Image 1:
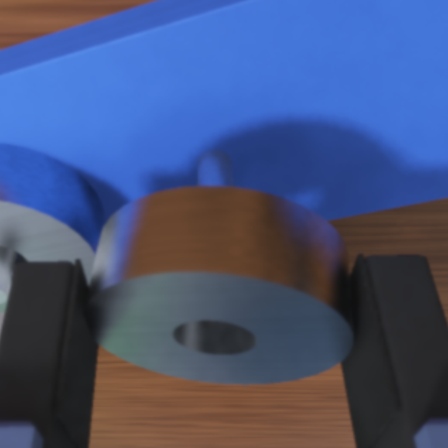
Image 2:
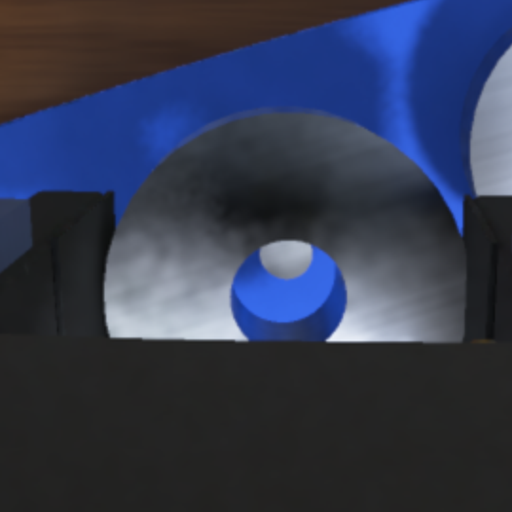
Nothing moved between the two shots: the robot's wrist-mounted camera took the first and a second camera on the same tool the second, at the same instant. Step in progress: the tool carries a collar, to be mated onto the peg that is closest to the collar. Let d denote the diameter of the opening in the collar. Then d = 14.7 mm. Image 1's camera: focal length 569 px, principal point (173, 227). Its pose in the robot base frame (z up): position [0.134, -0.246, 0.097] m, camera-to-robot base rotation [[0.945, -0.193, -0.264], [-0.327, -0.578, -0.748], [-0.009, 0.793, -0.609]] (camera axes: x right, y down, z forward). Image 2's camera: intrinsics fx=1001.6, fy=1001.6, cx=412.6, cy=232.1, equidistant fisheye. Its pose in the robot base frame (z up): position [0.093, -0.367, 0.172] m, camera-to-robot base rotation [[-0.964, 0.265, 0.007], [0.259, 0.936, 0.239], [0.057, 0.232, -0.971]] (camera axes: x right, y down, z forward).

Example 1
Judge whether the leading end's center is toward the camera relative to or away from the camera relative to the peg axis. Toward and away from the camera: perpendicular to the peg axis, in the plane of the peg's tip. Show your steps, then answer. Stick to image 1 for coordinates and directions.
Image 1: leading end at (221, 260), peg at (218, 252)
Image 2: leading end at (283, 271), peg at (286, 254)
Let g be the gap along the axis, d the offset away from image 1's camera, and s the offset to the right in image 1
s ≈ 0.3 mm
In image 1 it looks 1.5 mm out along the axis: 0.82 g + 0.57 d = 1.5
In image 2 it looks 2.5 mm out along the axis: 0.26 g - 0.92 d + 0.28 s = 2.5
Solving: g = 3.1 mm, d = -1.8 mm
So: toward
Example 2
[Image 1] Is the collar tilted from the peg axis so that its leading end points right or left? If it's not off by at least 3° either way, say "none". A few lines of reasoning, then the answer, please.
Leading end at (221, 260)
10 mm back along its center line: (216, 308)
If it were straight, that would be at (223, 307)
The difference has a component of 6.5 px left
At about 5.61 px/mm, that's 6.5 / 5.61 = 1.2 mm
Its rear end leans asin(1.2 / 10) = 7° that way, so its leading end points right
So: right
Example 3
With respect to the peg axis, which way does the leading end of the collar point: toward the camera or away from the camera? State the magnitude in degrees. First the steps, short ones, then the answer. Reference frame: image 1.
If it were straight, the collar would be seen about 56° from end-on
It's seen about 59° from end-on
Its rear end leans 59 - 56 = 3° away from the camera, so its leading end points toward the camera
So: toward, 3°
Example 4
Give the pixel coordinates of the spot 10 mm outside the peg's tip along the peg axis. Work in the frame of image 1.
(221, 297)
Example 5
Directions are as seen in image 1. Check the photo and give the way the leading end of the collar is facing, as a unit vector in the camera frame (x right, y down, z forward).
[0.12, -0.82, 0.55]
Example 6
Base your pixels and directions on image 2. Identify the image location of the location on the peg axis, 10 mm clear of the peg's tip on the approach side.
(281, 273)
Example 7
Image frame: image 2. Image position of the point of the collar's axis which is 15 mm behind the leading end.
(288, 297)
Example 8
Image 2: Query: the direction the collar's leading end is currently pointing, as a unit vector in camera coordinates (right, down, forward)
[-0.17, -0.17, 0.97]
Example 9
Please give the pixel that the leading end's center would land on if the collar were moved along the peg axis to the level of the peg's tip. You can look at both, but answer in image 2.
(284, 265)
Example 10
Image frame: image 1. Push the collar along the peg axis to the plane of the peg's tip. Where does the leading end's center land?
(220, 247)
